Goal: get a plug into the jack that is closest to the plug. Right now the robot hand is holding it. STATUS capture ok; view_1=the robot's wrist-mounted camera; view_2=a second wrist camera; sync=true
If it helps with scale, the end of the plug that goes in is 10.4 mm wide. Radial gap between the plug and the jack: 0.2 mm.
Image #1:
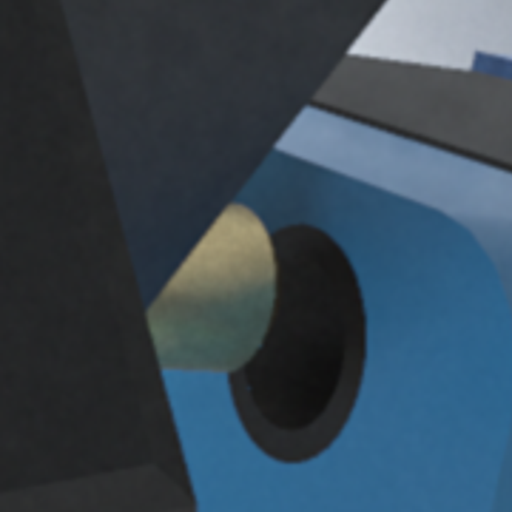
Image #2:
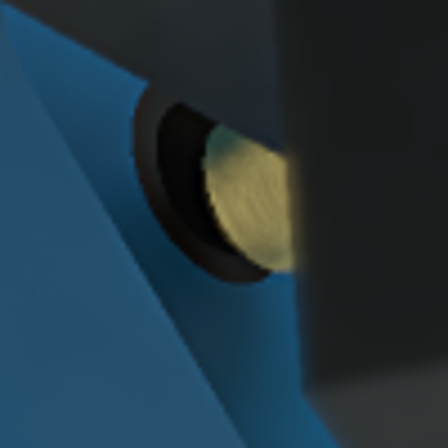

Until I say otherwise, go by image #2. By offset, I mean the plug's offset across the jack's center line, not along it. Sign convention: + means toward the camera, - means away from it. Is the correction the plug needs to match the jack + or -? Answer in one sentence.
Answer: The correction is -.

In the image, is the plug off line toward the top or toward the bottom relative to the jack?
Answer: Toward the bottom
